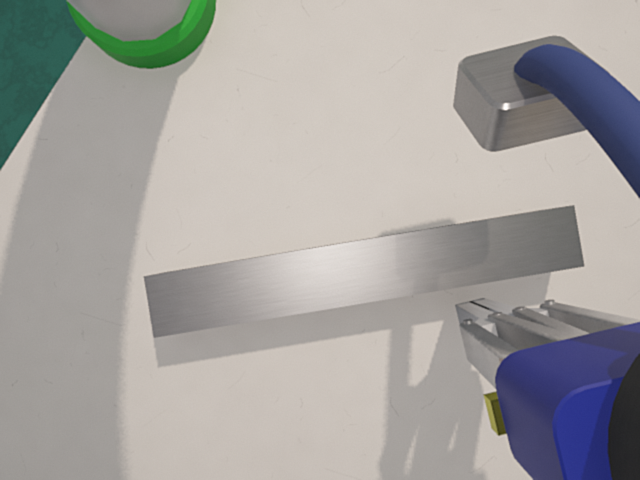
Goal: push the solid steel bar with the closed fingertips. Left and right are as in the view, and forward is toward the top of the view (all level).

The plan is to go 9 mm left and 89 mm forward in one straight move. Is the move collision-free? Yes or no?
No
